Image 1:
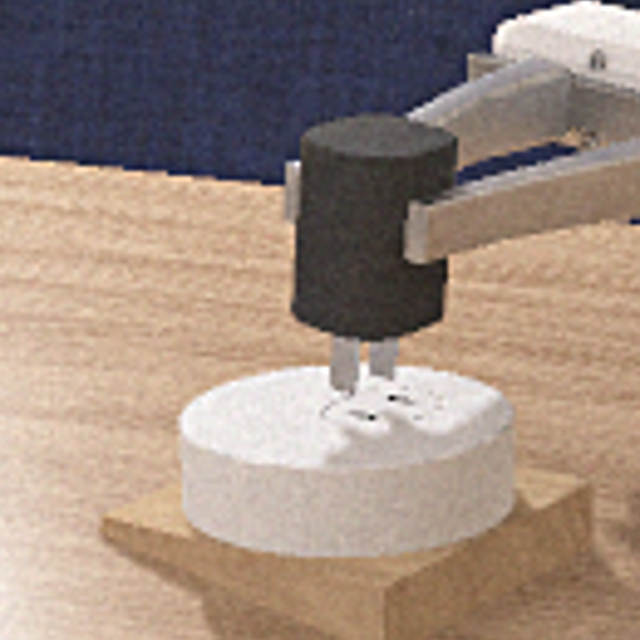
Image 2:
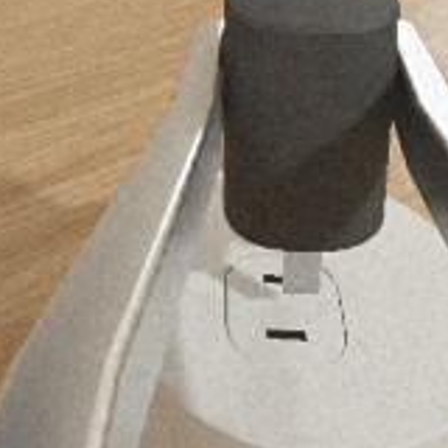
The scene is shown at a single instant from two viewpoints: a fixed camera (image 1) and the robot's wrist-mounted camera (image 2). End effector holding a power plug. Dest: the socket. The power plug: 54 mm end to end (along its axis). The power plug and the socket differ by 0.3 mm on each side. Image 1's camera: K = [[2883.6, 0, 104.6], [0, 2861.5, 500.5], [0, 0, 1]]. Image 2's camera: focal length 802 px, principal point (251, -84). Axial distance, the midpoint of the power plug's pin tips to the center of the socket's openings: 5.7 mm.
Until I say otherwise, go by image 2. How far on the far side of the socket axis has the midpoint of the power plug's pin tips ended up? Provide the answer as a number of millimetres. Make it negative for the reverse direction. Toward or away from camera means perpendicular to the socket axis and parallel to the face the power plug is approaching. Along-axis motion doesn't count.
+4.0
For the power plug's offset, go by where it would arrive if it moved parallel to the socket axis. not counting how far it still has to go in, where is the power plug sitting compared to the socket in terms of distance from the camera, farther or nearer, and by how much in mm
farther, 4.0 mm
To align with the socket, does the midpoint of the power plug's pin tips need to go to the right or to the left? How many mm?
left, 1.4 mm
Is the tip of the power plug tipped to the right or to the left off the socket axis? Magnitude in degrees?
right, 6 degrees
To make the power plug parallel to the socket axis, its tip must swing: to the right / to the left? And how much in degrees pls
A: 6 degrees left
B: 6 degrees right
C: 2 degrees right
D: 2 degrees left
A
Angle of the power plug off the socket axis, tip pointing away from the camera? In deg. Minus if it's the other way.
+2
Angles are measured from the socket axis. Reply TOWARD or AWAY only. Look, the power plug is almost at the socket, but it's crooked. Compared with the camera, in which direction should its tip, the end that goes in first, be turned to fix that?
TOWARD
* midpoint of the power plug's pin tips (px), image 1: (362, 384)
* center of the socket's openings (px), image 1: (382, 407)
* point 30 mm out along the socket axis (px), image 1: (379, 270)
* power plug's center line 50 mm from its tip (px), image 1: (378, 155)
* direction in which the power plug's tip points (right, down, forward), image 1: [-0.03, 0.92, 0.40]
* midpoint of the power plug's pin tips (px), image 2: (298, 265)
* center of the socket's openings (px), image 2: (283, 306)
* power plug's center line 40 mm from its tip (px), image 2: (306, 66)
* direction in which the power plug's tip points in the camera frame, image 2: [-0.01, 0.95, 0.31]
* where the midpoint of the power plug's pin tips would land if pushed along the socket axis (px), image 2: (294, 291)
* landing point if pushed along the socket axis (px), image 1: (363, 410)
